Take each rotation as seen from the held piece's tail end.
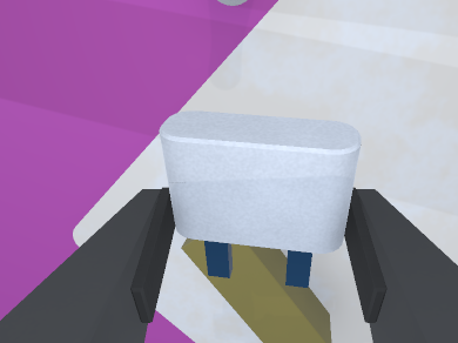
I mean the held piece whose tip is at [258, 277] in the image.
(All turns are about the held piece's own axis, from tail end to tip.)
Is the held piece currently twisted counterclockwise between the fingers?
No
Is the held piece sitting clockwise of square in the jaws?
Yes
